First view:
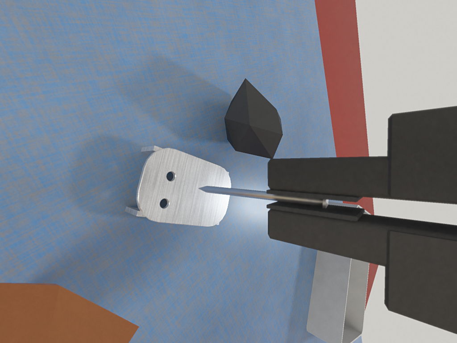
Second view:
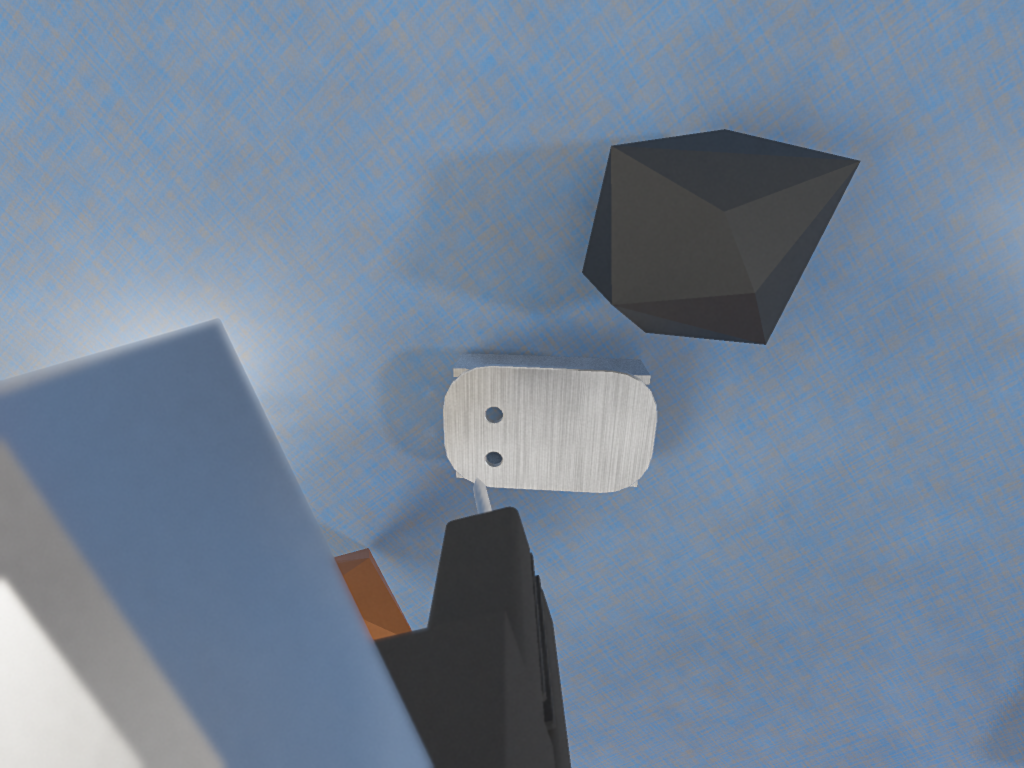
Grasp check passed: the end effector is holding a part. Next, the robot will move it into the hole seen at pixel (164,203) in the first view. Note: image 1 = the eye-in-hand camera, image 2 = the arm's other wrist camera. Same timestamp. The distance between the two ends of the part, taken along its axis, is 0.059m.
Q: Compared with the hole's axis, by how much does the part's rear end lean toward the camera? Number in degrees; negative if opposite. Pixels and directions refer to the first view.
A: -14

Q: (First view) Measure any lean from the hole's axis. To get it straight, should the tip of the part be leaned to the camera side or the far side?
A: Lean it 14° to the far side.

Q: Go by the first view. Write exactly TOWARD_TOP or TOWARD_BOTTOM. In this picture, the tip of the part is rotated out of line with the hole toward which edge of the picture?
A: TOWARD_BOTTOM

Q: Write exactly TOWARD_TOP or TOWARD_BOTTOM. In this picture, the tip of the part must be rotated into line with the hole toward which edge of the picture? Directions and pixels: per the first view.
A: TOWARD_TOP
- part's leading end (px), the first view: (198, 188)
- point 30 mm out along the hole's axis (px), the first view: (194, 211)
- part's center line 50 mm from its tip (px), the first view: (301, 199)
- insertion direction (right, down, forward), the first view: [-0.70, -0.02, 0.71]
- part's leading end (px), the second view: (477, 478)
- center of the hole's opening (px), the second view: (493, 459)
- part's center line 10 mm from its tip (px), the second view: (481, 497)
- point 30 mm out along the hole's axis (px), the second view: (483, 510)
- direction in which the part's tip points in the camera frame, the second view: [-0.18, -0.31, 0.94]
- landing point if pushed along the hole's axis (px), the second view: (489, 429)
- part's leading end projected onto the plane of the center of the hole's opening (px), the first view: (167, 184)
